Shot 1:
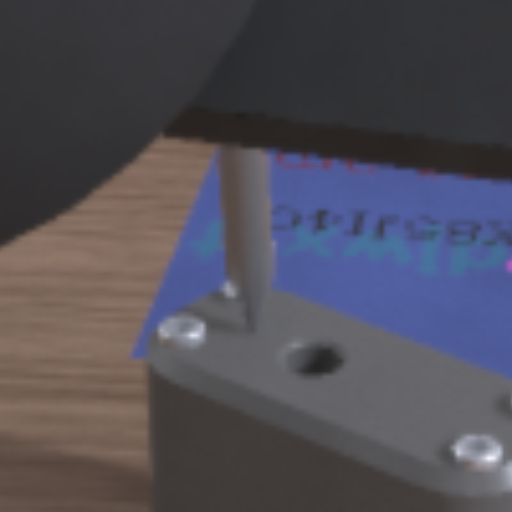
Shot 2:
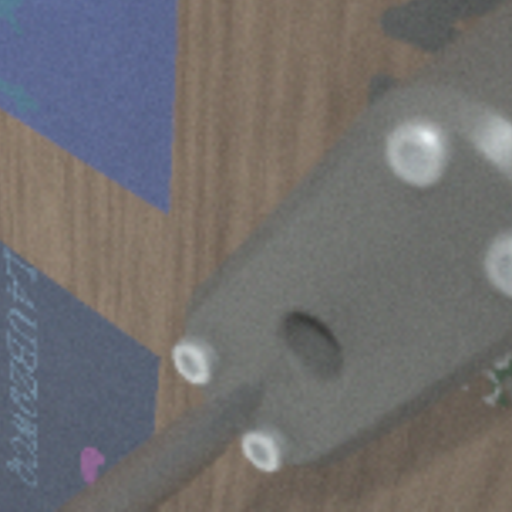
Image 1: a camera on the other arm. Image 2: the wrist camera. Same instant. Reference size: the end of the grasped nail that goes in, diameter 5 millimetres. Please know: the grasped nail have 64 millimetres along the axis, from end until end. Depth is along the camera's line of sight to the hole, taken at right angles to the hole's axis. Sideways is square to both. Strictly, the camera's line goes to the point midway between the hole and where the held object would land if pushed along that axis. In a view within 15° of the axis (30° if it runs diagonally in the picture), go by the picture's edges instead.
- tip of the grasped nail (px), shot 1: [254, 331]
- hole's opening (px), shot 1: [312, 357]
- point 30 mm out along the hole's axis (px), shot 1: [314, 100]
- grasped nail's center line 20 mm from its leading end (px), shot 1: [243, 167]
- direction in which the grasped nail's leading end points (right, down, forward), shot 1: [-0.03, 0.88, 0.47]
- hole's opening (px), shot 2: [308, 347]
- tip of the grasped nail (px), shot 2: [263, 381]
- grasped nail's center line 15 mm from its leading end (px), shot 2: [138, 485]
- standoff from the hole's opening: 0 mm
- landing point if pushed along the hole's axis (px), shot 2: [264, 380]
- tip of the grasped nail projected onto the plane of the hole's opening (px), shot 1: [254, 333]

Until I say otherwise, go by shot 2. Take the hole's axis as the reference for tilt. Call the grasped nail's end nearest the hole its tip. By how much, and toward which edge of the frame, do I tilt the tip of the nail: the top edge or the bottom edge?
3° toward the bottom edge

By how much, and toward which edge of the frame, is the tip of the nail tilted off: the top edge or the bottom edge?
3° toward the top edge

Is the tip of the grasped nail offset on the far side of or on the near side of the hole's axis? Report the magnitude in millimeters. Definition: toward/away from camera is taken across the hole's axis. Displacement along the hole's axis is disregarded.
far side, 8 mm
